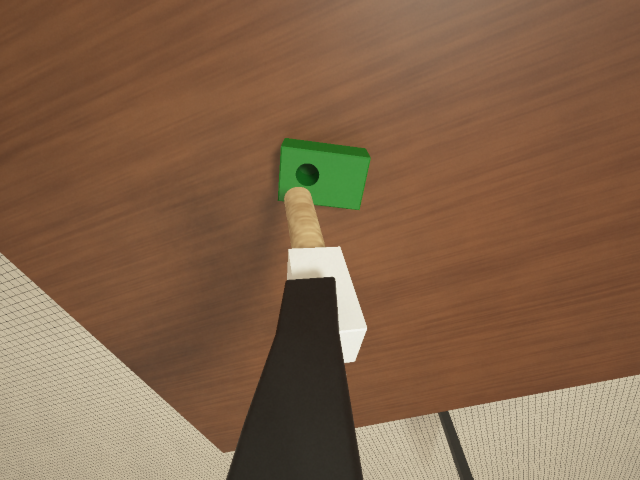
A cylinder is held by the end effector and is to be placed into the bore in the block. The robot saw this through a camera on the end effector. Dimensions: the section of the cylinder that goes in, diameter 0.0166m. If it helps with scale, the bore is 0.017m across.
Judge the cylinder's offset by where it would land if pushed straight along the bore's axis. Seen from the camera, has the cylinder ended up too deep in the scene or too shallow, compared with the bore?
Too deep
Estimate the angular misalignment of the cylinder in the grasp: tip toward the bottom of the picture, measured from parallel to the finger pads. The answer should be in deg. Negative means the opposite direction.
-11
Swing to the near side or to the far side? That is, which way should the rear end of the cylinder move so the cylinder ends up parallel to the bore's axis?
Near side
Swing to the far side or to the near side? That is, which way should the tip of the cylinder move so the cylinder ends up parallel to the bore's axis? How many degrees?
Far side, 9 deg
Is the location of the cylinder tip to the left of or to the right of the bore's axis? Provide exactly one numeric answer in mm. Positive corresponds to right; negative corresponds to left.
-4.1
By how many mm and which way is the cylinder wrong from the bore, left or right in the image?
4.1 mm left
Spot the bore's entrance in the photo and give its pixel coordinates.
(307, 174)
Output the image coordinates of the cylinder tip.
(297, 198)
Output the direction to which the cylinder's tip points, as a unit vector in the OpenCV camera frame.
[-0.17, -0.66, 0.73]
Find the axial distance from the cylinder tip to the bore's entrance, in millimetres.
40.2 mm
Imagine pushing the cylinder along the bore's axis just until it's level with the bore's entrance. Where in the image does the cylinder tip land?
(301, 176)
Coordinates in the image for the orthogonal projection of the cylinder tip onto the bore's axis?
(305, 196)
